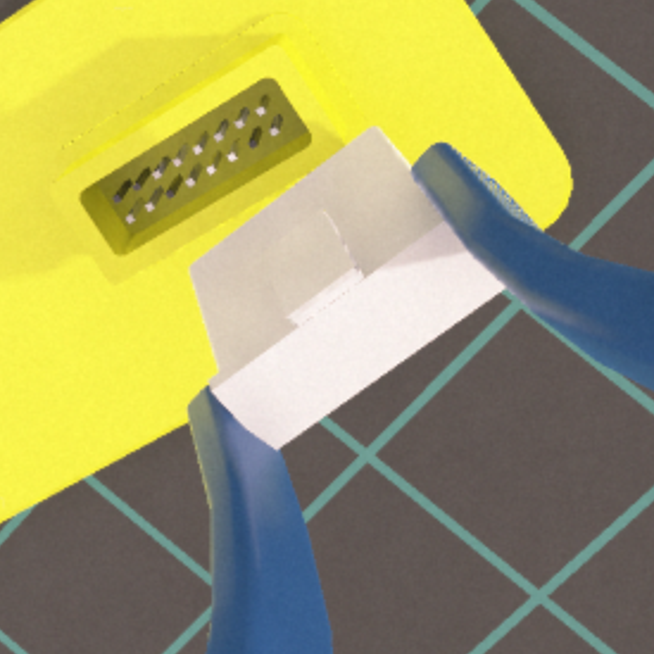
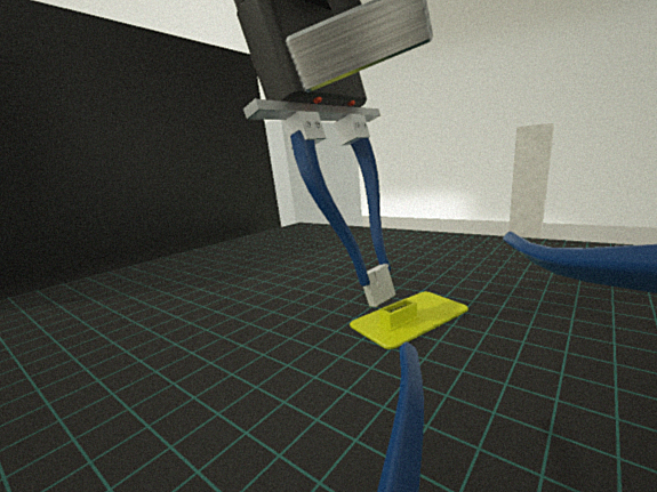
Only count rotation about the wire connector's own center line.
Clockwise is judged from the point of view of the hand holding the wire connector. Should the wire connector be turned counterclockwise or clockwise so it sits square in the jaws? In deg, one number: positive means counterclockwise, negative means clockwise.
11
